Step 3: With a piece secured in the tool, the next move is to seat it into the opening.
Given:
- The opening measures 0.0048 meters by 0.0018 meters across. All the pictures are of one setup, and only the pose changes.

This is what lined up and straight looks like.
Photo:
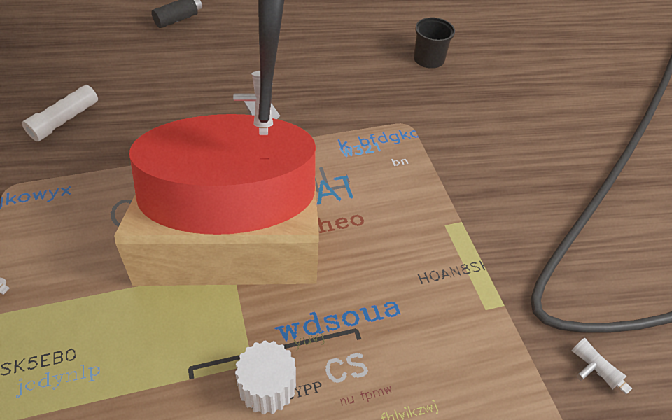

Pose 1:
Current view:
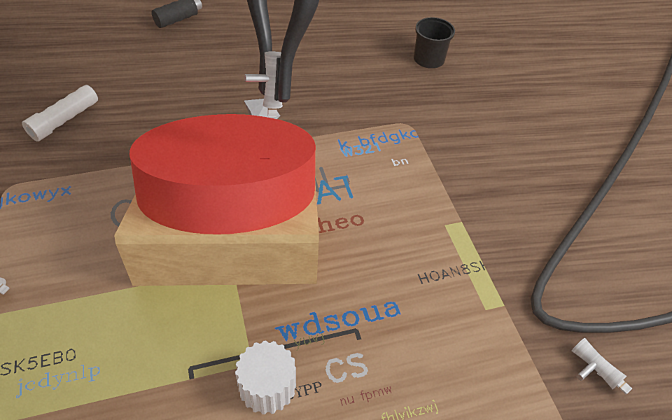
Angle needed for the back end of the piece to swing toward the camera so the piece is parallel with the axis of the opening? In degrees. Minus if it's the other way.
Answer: +3
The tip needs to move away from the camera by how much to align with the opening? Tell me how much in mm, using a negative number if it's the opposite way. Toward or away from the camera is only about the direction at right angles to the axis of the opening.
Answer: -0.1
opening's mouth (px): (264, 158)
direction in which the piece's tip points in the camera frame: [-0.09, 0.90, 0.43]

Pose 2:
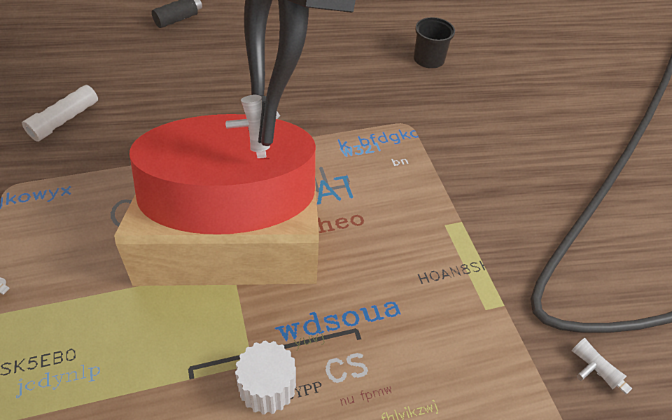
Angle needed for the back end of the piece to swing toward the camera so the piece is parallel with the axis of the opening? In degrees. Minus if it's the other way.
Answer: -4
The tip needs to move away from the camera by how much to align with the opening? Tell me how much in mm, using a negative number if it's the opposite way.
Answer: +10.4
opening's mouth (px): (264, 158)
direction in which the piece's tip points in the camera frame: [0.09, 0.83, 0.54]

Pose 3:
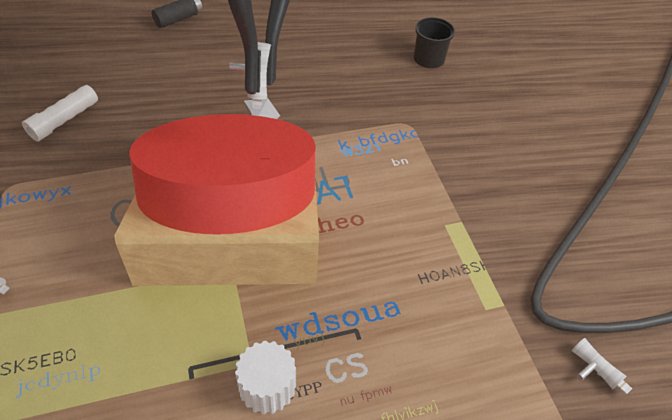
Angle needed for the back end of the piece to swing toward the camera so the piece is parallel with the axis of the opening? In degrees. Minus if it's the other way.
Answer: +6
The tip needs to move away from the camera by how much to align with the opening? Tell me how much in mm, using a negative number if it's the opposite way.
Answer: -0.8
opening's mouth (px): (264, 158)
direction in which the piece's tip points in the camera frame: [-0.11, 0.92, 0.37]

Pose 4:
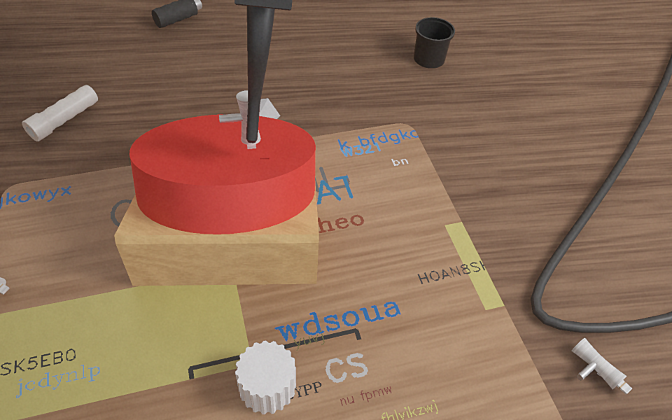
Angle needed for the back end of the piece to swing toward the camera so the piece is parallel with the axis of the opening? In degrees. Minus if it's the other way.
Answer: -15
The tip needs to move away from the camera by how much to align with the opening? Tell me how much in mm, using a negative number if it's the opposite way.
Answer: +1.3
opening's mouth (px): (264, 158)
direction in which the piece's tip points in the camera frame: [-0.02, 0.72, 0.70]

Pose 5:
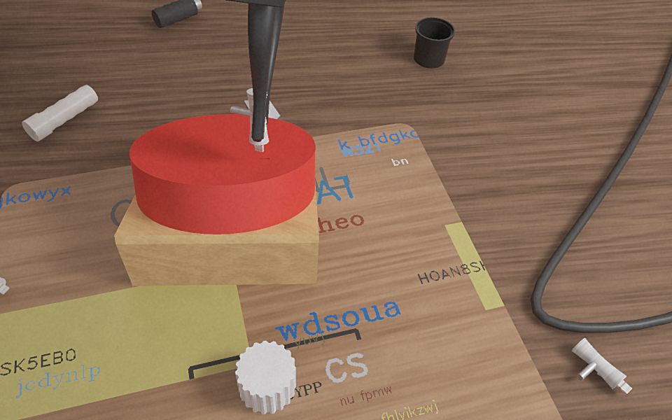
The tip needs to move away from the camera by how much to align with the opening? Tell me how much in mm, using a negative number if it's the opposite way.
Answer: +9.4
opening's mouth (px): (264, 158)
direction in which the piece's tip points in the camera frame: [-0.04, 0.83, 0.56]

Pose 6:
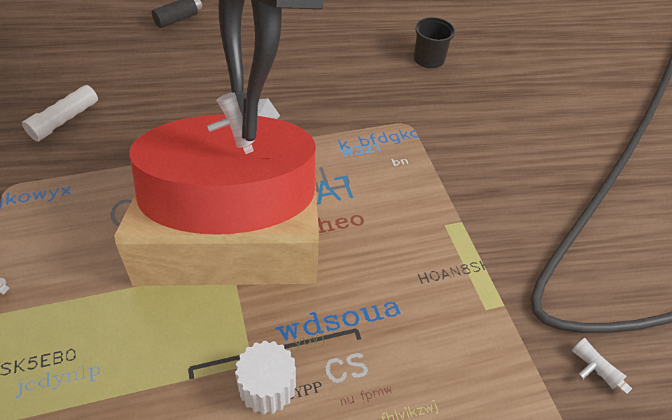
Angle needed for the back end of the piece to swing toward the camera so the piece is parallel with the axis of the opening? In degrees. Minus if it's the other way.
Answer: 0
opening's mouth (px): (264, 158)
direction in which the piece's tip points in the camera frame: [0.30, 0.81, 0.50]
